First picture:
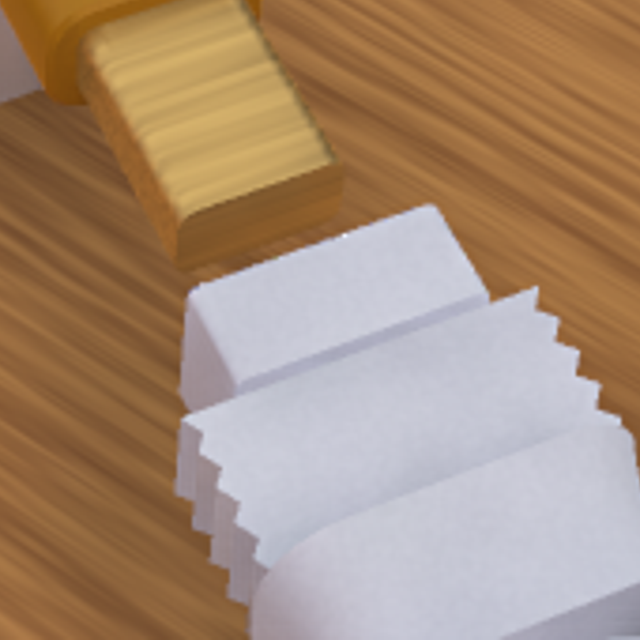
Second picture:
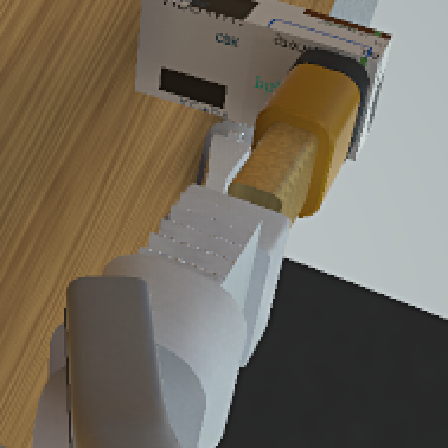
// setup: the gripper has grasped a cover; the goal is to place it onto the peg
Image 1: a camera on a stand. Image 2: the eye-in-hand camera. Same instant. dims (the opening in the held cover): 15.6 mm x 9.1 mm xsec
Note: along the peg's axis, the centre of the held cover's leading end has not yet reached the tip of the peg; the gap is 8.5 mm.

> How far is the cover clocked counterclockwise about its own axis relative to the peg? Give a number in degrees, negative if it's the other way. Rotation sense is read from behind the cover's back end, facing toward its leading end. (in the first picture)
0
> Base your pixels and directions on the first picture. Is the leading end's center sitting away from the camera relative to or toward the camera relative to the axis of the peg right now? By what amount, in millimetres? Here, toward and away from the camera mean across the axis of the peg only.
0.0 mm
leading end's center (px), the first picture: [305, 298]
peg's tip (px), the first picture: [260, 218]
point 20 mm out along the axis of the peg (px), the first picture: [369, 411]
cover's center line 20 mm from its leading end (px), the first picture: [418, 499]
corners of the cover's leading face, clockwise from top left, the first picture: [185, 288], [436, 198], [418, 307], [177, 395]
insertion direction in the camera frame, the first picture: [-0.39, -0.67, 0.63]
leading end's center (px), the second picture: [229, 258]
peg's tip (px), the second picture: [248, 228]
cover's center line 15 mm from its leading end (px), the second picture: [190, 319]
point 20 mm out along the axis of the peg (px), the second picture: [200, 304]
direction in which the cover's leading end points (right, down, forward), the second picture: [0.50, -0.62, 0.60]
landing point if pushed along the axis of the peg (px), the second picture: [248, 228]
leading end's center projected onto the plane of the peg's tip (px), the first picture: [260, 218]
